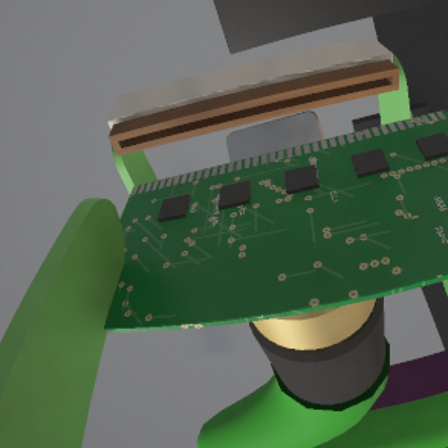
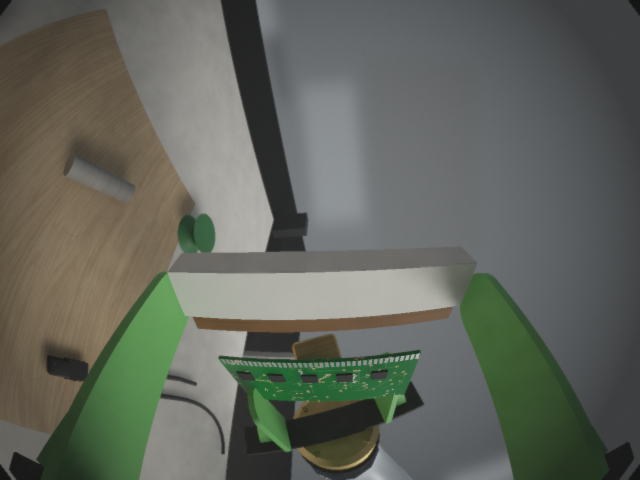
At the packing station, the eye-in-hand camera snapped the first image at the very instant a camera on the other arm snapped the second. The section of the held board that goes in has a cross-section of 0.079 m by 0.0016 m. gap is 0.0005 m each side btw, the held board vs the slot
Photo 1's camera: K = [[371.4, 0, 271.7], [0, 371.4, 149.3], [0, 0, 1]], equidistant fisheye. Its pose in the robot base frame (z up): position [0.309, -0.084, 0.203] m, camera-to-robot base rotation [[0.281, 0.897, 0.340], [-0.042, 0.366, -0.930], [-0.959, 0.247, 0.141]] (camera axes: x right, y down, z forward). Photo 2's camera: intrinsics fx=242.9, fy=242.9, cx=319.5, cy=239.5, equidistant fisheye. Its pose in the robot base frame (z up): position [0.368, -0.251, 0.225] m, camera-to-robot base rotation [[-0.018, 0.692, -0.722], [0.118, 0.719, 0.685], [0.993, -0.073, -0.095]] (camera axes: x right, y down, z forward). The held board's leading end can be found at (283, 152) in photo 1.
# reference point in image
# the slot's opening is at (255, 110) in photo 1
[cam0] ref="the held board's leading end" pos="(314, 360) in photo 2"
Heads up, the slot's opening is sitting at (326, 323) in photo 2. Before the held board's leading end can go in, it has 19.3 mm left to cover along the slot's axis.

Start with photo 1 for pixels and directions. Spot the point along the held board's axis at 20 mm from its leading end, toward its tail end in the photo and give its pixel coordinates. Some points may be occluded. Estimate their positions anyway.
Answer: (287, 210)
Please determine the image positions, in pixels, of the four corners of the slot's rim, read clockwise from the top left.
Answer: (120, 140), (389, 77), (389, 85), (124, 147)
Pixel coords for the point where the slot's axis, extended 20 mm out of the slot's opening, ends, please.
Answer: (265, 152)
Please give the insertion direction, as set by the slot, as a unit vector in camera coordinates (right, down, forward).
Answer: [-0.15, -0.56, 0.81]
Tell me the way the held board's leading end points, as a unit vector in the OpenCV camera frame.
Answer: [-0.01, -0.55, 0.84]
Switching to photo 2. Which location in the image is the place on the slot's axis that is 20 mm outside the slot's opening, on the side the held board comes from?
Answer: (325, 357)
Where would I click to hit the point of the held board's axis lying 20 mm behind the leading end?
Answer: (320, 382)
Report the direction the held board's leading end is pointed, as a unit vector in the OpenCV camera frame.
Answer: [-0.12, -0.85, -0.52]
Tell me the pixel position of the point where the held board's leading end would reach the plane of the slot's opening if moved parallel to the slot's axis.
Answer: (313, 327)
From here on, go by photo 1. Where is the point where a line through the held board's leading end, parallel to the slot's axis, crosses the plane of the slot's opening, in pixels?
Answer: (271, 112)
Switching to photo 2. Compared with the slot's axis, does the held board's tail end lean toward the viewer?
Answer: No
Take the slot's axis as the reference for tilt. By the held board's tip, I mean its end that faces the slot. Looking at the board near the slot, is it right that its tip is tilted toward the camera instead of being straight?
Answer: Yes
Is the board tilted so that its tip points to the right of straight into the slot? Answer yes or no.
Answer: no
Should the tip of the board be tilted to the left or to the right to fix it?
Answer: The tip should be tilted to the right.
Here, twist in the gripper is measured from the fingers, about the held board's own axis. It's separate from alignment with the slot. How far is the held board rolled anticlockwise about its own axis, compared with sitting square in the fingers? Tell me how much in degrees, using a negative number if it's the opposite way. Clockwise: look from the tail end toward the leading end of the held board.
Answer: 16
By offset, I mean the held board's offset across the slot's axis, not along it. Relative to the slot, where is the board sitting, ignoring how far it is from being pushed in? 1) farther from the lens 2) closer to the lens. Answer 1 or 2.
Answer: 2
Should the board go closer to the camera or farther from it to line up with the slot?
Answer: Farther
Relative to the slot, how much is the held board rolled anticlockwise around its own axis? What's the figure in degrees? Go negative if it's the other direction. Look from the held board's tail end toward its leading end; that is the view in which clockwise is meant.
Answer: 5
